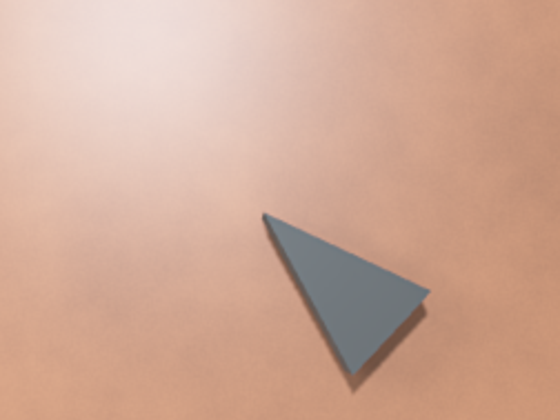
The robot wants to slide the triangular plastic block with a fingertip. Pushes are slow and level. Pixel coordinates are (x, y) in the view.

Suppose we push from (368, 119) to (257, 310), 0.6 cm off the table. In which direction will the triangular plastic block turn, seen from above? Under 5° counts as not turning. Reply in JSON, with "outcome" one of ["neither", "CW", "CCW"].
{"outcome": "CCW"}

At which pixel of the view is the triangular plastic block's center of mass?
(345, 293)

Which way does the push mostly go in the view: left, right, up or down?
down
